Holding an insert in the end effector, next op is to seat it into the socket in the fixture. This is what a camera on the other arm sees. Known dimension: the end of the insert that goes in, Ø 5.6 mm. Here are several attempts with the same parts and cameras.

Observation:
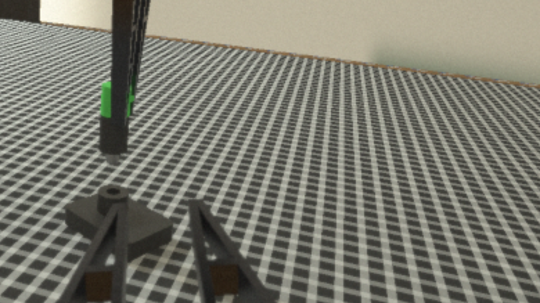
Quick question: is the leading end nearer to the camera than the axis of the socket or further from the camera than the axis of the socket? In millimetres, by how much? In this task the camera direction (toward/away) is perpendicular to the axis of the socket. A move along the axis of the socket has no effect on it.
0.3 mm nearer
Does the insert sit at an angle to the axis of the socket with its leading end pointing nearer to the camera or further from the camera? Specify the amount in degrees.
2° nearer
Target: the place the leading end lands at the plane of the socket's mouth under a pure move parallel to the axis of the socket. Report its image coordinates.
[110, 191]
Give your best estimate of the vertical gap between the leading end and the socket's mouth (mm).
13.4

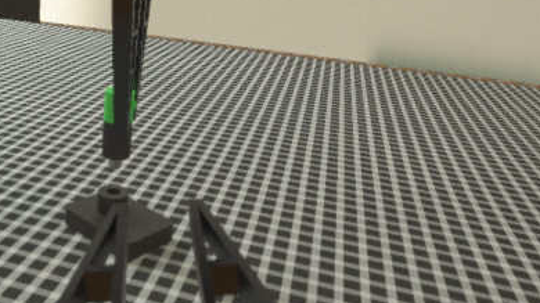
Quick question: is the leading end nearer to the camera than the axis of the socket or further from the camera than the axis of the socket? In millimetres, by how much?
0.0 mm
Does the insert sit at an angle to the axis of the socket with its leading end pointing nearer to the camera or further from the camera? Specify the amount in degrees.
0°
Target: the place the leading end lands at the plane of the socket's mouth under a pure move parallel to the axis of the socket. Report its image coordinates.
[113, 191]
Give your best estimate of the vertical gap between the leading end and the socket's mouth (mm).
11.2

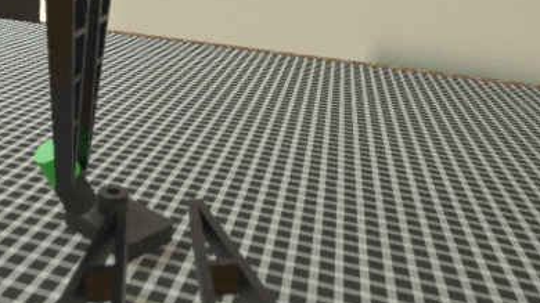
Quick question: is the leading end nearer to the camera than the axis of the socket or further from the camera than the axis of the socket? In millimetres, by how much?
25.4 mm nearer
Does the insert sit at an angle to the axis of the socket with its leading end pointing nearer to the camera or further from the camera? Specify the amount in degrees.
19° further
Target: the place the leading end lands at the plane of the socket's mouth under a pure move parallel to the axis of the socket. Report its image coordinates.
[87, 218]
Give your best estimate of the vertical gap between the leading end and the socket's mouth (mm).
2.3

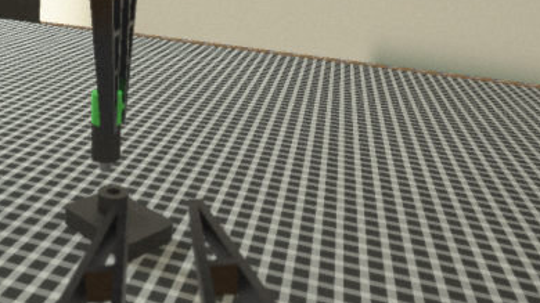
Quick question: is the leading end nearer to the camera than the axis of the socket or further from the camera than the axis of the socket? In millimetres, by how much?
3.5 mm nearer
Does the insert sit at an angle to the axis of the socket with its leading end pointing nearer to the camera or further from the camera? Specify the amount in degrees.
0°
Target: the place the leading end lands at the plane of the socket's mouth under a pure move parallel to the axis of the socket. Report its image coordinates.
[103, 194]
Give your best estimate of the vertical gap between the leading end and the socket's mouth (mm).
11.2

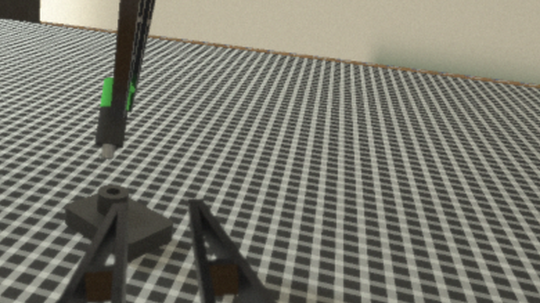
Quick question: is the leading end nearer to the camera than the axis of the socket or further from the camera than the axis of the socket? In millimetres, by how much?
2.7 mm nearer
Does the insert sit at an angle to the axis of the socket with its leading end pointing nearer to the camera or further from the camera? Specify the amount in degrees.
32° nearer
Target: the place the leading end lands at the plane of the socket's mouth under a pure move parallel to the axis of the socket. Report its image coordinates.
[104, 193]
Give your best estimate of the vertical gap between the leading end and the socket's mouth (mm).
16.1

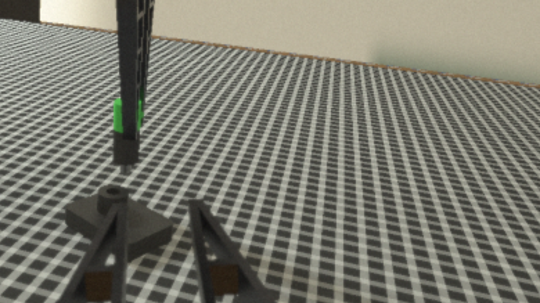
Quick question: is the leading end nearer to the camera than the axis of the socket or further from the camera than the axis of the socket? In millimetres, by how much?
22.0 mm further
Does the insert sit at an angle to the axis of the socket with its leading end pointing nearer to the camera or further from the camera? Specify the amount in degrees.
2° further
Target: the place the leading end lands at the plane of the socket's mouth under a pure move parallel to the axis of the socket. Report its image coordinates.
[125, 171]
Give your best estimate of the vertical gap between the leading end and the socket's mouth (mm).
0.3

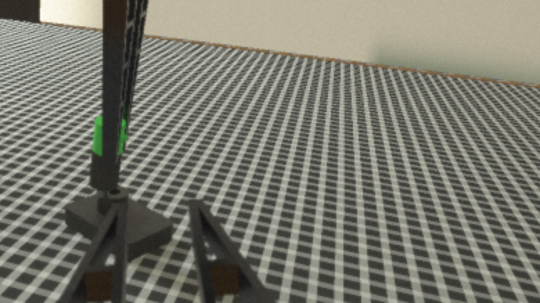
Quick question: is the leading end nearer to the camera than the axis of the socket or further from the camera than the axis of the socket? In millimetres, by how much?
4.9 mm nearer
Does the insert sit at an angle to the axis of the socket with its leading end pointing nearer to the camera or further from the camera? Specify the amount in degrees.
6° further
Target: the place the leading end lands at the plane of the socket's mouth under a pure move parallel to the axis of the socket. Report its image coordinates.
[102, 195]
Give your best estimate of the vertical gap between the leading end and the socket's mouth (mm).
0.4

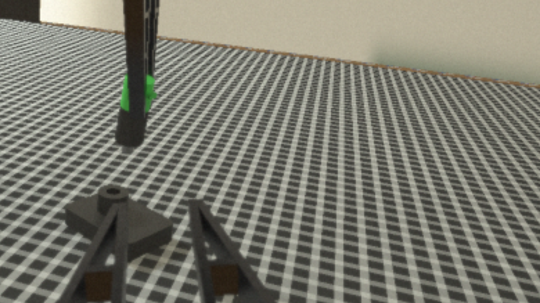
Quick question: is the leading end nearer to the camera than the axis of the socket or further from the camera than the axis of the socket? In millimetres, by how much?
0.6 mm nearer
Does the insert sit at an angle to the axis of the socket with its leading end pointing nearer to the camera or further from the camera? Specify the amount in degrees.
8° further
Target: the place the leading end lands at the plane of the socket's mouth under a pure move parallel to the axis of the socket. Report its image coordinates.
[124, 192]
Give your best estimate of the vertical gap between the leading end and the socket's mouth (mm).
18.9
